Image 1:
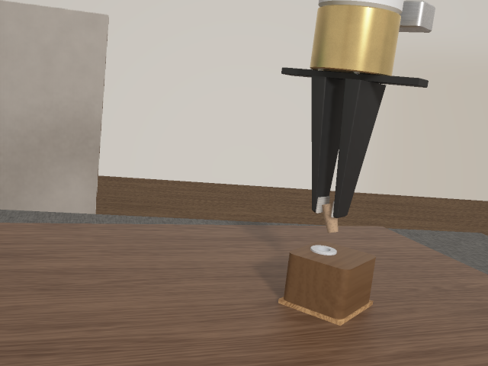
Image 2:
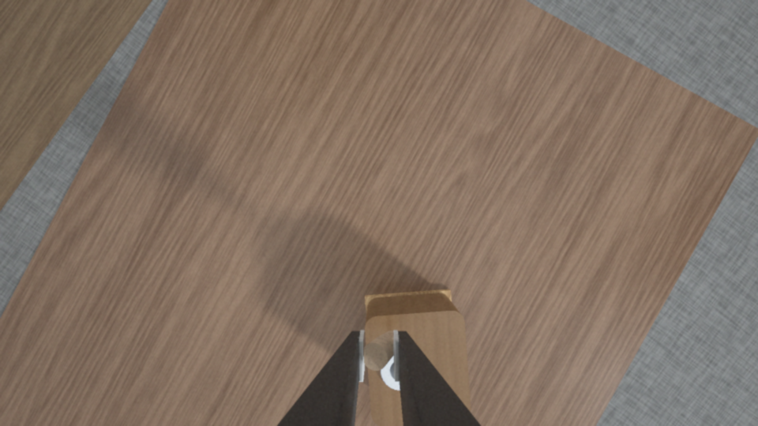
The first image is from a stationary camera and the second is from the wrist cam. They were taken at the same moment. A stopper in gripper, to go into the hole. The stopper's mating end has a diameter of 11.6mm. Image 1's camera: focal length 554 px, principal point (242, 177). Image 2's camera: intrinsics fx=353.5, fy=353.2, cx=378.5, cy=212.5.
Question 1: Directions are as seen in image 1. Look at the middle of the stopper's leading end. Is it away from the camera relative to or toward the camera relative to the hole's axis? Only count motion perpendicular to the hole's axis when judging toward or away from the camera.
away
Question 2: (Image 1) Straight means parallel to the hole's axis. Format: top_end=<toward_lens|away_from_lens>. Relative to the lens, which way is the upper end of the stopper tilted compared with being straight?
top_end=away_from_lens
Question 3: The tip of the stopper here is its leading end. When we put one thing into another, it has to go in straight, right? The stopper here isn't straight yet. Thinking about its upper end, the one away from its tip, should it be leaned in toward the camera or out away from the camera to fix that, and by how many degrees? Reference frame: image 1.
In toward the camera, 13 degrees.
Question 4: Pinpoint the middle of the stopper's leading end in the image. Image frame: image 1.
(333, 232)
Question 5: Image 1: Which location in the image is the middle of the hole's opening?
(323, 248)
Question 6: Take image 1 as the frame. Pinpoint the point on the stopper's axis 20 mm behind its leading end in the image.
(329, 209)
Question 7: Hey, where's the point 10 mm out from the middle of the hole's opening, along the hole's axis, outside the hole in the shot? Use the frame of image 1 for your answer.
(325, 237)
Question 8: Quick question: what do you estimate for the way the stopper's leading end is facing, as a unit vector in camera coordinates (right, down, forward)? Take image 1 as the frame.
[0.14, 0.99, -0.10]
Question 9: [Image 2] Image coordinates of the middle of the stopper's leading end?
(392, 339)
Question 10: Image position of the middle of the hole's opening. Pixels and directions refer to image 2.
(400, 370)
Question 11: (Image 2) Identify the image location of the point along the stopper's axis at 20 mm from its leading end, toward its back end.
(378, 353)
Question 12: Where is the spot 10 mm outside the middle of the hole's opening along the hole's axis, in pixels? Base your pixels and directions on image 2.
(401, 379)
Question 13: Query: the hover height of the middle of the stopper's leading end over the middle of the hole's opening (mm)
10.4 mm
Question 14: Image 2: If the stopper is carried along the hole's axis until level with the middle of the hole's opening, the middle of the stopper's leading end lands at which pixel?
(391, 332)
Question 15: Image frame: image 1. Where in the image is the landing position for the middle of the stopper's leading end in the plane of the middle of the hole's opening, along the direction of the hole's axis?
(331, 243)
